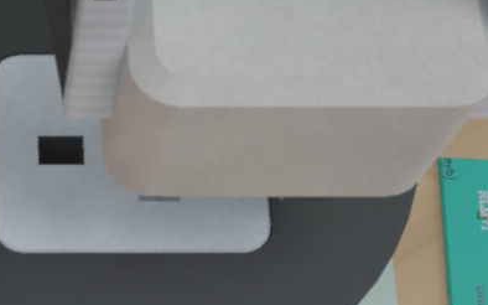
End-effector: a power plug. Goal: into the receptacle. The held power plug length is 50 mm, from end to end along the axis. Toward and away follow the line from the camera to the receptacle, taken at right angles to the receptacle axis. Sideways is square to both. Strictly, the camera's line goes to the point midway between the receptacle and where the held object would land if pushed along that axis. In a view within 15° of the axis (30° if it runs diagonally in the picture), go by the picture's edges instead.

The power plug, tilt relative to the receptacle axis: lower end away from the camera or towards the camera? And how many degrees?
0°

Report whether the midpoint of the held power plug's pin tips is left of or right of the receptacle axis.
Right

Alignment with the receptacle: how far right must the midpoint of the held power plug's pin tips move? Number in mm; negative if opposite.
-16.9

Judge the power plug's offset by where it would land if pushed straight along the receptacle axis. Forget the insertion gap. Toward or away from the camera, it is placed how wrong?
Too much toward the camera

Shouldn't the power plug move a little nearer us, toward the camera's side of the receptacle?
No

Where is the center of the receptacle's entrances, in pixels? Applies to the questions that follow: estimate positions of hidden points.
(128, 150)

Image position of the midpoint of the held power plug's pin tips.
(228, 191)

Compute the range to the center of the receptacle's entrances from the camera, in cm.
22.4 cm

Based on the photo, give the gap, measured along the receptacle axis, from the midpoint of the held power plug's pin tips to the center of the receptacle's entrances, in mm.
7.2

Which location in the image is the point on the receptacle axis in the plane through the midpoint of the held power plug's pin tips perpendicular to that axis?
(135, 130)

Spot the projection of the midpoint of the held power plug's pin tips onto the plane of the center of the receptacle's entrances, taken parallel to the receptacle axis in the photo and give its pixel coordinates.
(218, 209)

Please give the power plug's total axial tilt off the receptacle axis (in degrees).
0
